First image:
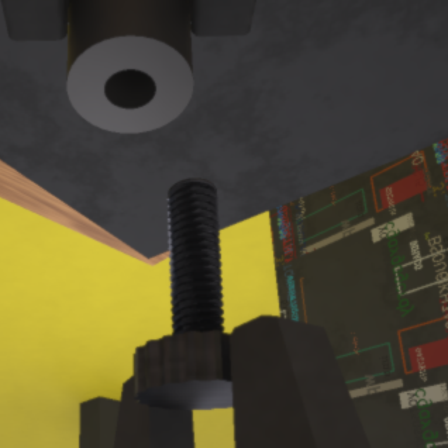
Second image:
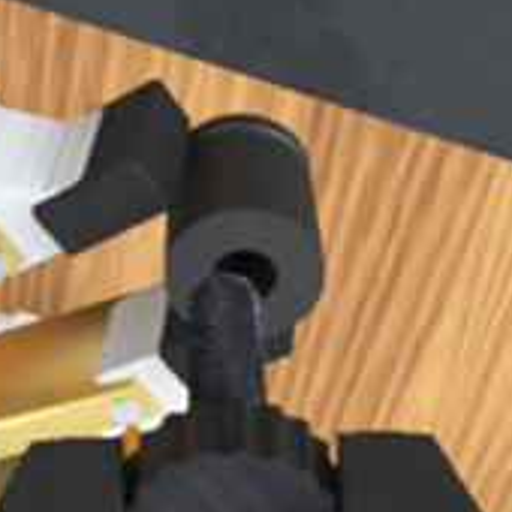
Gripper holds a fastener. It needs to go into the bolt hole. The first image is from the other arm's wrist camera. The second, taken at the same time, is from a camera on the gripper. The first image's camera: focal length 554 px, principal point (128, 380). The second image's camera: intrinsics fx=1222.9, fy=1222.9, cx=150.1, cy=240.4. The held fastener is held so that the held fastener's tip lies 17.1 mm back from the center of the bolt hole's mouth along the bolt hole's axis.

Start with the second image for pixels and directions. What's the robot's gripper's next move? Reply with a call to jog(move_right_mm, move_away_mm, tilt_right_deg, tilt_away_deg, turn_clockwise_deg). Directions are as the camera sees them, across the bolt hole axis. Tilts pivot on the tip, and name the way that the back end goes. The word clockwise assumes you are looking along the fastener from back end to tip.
jog(2.6, 9.5, 0, 0, 0)
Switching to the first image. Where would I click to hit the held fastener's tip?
(192, 191)
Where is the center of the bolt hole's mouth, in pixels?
(130, 90)
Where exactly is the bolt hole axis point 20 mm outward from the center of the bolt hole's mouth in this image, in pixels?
(131, 199)
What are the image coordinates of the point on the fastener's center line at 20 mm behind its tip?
(197, 310)
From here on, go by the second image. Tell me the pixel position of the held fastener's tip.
(223, 300)
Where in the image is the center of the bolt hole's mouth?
(244, 277)
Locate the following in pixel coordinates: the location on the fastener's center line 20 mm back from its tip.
(228, 426)
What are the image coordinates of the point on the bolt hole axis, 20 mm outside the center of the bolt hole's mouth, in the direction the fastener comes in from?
(250, 383)
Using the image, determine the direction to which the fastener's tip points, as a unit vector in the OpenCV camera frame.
[0.03, -0.57, 0.82]
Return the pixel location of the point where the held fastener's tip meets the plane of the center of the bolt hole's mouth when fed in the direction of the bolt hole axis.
(220, 214)
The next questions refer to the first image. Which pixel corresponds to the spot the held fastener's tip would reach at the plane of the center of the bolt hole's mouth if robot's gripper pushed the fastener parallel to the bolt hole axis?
(187, 101)
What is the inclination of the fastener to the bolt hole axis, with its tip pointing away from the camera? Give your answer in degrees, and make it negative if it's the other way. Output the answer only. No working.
0
